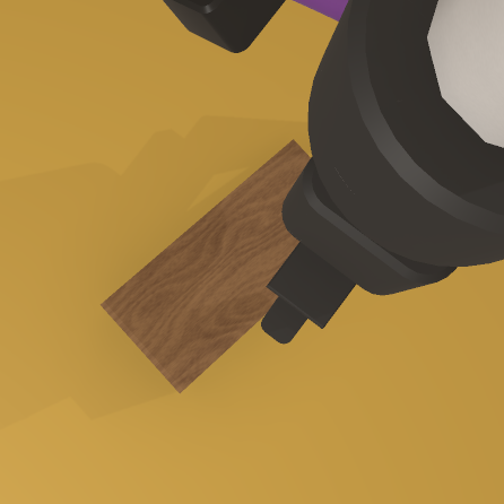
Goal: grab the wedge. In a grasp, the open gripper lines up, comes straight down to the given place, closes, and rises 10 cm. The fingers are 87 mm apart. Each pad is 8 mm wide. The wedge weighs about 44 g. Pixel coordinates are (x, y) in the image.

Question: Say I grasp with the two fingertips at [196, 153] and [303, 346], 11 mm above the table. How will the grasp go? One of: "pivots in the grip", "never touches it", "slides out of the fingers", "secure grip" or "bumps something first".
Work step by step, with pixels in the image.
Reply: Way in: clear.
The fingers overlap it by 6 mm from their tips.
Width at the pads: 46 mm
Once gripped, the pads press on it about 15° from head-on.
Weight: about 44 g
Center of mass: [212, 285], 20 mm horizontally from the middle of where it's gripped
The pads can hold that.
Answer: secure grip
